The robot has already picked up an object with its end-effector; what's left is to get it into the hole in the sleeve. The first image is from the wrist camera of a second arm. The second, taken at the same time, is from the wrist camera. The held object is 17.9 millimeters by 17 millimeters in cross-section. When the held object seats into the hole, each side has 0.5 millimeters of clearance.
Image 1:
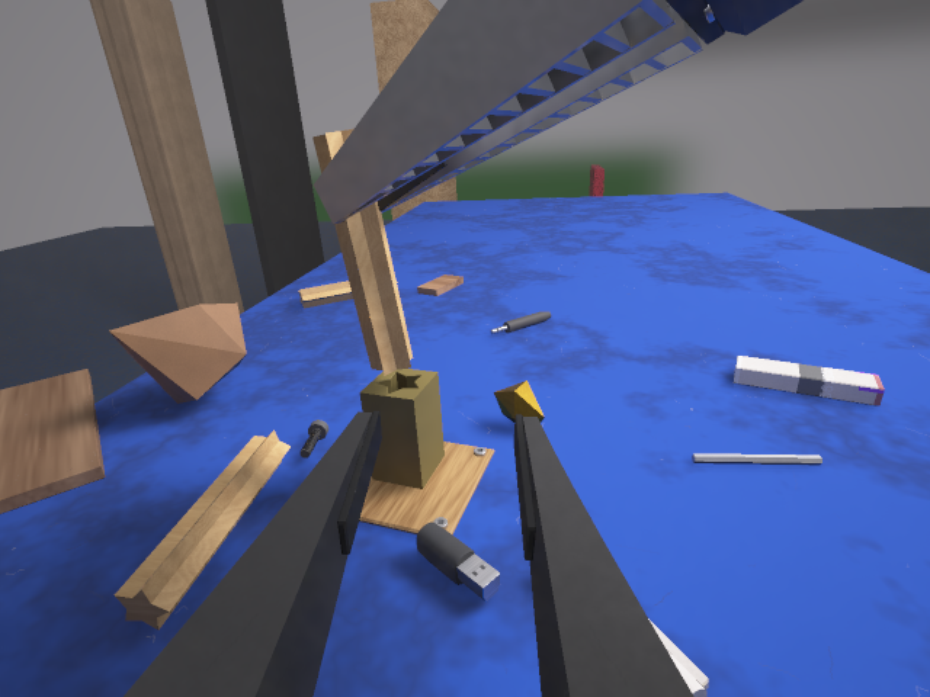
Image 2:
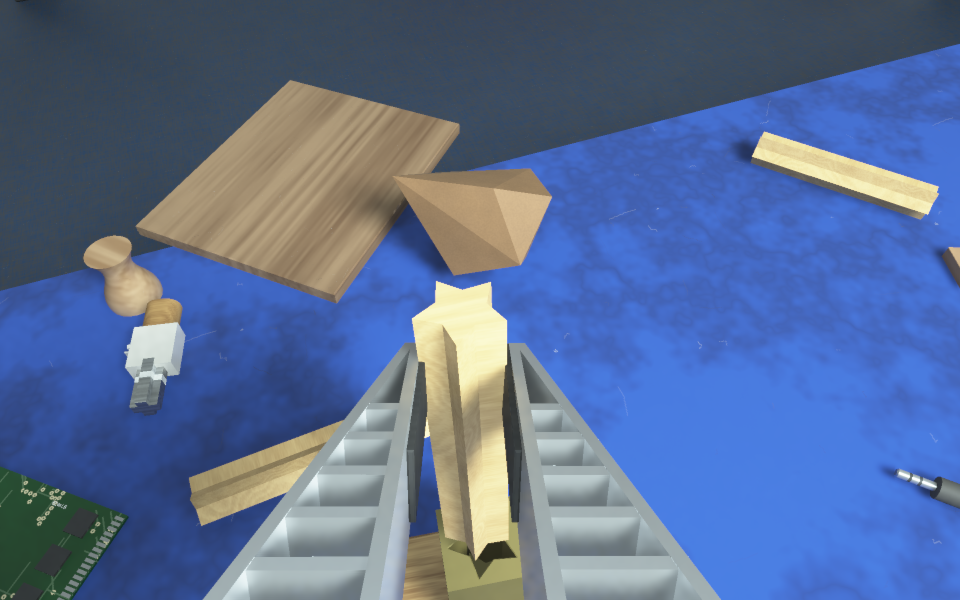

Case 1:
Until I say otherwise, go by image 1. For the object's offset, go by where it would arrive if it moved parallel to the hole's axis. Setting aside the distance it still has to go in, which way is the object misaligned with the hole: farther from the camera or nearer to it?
Nearer
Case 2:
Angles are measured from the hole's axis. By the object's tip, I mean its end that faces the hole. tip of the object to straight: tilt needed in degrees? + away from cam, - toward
+3°
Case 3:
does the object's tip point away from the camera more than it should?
no
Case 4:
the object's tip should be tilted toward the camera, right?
no
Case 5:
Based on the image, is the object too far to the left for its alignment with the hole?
Yes
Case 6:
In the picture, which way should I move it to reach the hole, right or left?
right
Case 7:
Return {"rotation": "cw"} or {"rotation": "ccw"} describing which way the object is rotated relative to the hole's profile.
{"rotation": "ccw"}
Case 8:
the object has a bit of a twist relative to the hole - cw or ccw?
ccw
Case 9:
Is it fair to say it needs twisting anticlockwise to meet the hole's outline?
No
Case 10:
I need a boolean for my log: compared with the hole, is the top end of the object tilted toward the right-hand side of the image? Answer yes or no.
no
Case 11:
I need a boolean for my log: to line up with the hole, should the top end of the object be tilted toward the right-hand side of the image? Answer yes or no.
yes
